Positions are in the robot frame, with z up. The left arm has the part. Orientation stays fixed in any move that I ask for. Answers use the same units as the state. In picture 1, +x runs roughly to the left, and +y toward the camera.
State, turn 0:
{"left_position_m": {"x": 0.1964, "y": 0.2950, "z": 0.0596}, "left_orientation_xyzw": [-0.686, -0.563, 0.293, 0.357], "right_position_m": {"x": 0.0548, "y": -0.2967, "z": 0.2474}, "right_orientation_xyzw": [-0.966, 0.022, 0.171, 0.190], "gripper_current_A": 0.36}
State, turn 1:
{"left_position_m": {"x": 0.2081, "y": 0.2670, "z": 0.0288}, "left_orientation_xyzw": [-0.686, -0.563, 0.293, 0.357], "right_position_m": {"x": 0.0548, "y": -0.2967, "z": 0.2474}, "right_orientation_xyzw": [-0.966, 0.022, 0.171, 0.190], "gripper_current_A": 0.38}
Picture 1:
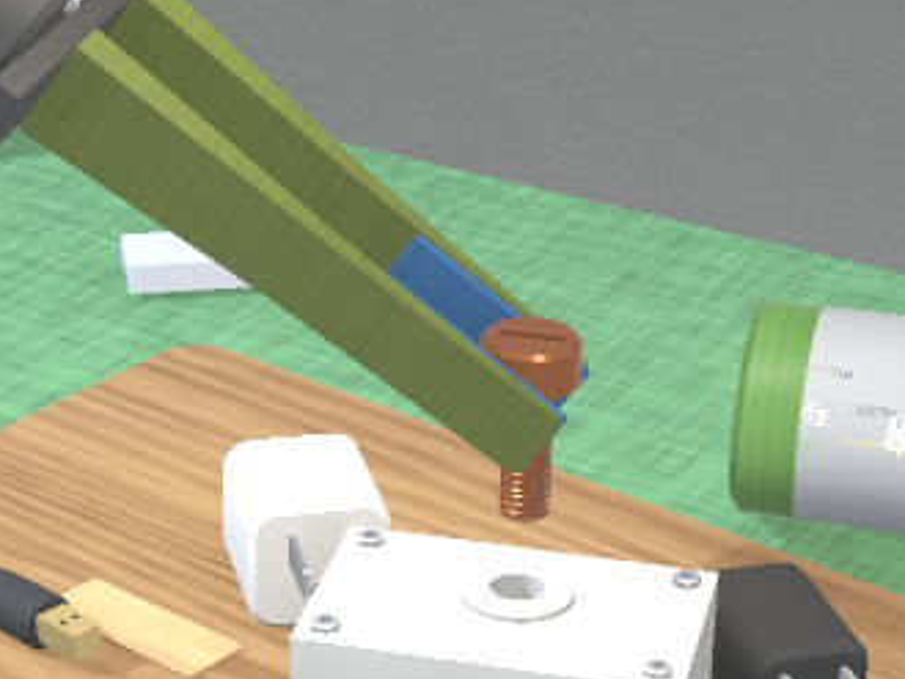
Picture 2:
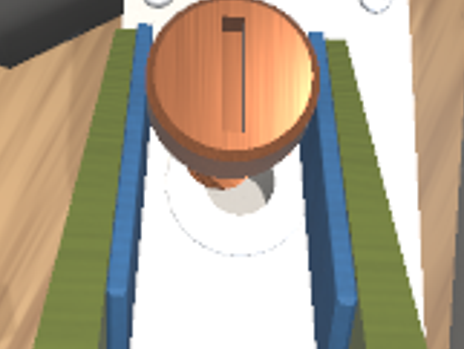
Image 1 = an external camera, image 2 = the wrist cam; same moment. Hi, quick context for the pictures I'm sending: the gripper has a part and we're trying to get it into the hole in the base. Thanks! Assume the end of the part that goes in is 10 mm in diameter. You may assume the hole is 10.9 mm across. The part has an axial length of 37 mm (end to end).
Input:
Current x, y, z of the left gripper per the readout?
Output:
{"x": 0.2081, "y": 0.2670, "z": 0.0288}
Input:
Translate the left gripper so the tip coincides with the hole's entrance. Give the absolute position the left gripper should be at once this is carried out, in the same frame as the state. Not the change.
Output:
{"x": 0.2088, "y": 0.2706, "z": 0.0139}
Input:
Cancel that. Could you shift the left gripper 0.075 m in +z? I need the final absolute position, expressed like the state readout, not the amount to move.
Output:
{"x": 0.2081, "y": 0.2670, "z": 0.1038}
